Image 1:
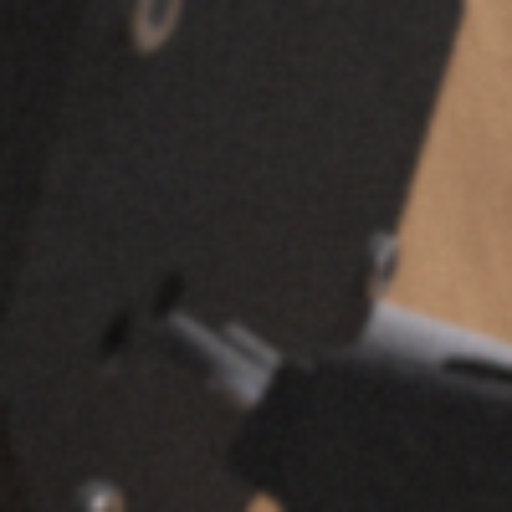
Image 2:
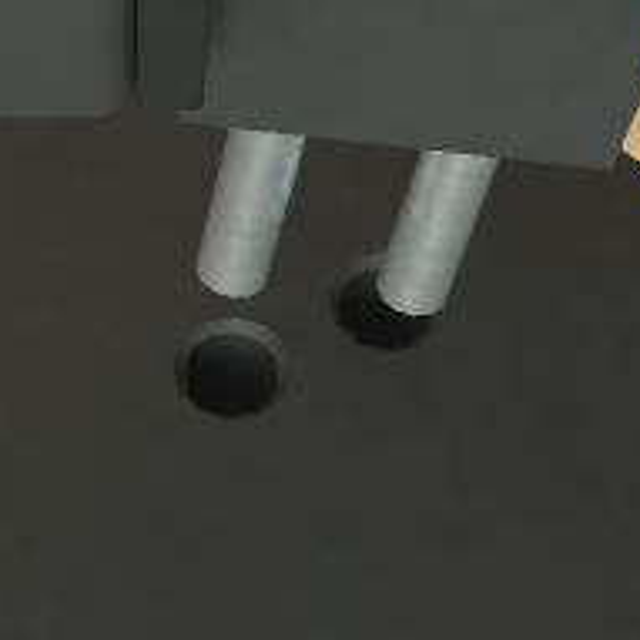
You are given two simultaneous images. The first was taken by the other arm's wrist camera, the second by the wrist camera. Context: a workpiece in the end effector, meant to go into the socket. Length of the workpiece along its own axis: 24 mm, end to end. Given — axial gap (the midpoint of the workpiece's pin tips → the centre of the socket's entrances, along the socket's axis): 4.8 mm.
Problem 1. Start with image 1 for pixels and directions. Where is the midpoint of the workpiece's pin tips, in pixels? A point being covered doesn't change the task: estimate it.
(198, 337)

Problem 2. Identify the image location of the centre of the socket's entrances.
(142, 320)

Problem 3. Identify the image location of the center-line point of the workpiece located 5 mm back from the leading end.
(246, 372)

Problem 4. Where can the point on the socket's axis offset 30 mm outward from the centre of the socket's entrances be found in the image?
(503, 456)

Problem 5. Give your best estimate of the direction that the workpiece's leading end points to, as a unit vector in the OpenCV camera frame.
[-0.70, -0.51, 0.50]

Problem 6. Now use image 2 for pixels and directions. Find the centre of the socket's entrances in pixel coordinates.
(310, 334)

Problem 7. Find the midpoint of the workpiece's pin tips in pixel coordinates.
(322, 280)

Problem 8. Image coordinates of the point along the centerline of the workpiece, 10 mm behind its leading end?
(380, 91)

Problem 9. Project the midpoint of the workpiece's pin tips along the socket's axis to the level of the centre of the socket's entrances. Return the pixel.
(311, 341)

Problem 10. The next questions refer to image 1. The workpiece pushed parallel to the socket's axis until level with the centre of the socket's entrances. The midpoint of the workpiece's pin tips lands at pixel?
(143, 316)

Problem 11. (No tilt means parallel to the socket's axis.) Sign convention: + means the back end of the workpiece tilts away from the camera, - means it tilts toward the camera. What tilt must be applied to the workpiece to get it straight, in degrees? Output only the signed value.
+7

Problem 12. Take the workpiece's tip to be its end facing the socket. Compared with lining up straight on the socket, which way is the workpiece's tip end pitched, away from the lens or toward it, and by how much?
Away from the lens, 7°

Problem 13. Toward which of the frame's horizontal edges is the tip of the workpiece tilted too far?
Toward the top edge

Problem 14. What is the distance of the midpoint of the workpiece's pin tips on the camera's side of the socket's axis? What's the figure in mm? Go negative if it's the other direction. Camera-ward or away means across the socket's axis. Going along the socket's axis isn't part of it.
0.1

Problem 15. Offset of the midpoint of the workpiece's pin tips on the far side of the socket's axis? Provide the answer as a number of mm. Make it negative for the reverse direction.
-0.1

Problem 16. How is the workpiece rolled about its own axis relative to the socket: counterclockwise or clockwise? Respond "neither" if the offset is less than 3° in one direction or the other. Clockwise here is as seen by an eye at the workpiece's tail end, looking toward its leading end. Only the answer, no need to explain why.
clockwise

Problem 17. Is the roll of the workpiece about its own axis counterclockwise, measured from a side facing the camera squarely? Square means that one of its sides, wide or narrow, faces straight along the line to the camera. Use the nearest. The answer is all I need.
yes
